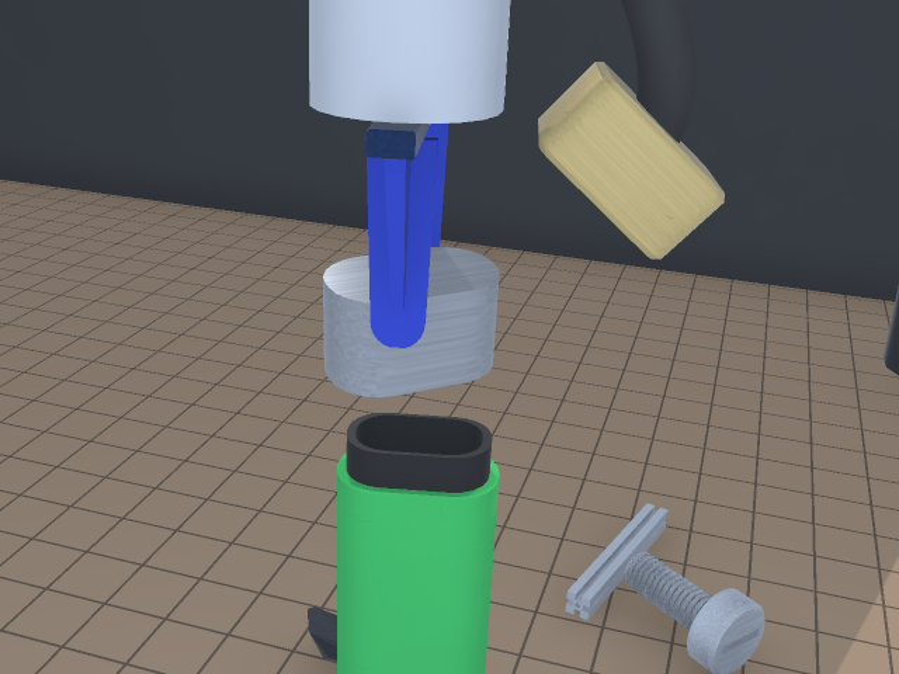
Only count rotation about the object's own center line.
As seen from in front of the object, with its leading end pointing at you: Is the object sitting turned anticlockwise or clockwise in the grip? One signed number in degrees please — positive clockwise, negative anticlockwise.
28

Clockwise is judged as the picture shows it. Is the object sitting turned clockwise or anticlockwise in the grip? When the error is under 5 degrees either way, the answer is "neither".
Anticlockwise

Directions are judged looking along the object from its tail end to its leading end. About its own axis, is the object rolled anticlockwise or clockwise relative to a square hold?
Anticlockwise

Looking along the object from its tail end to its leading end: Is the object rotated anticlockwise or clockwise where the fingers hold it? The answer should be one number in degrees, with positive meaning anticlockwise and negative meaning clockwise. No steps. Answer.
28
